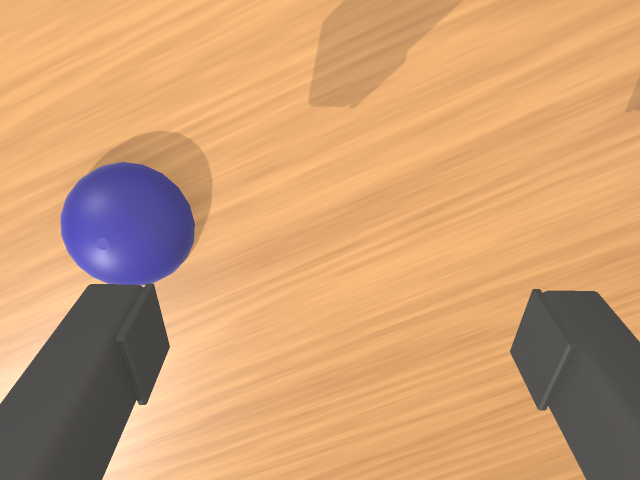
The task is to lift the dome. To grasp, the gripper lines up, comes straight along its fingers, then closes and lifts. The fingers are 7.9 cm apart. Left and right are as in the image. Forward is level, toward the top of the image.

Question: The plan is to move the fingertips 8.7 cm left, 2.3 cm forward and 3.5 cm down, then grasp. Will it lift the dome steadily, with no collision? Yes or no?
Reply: No

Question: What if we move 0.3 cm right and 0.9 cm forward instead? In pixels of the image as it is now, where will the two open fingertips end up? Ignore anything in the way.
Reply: (171, 276) and (539, 282)

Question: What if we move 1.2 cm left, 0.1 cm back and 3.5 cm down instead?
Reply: (164, 263) and (428, 266)

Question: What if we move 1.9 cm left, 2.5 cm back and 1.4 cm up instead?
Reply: (64, 453) and (442, 459)

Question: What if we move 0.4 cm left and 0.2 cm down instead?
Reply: (148, 310) and (496, 315)

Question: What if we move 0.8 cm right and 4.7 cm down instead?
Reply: (239, 247) and (480, 250)
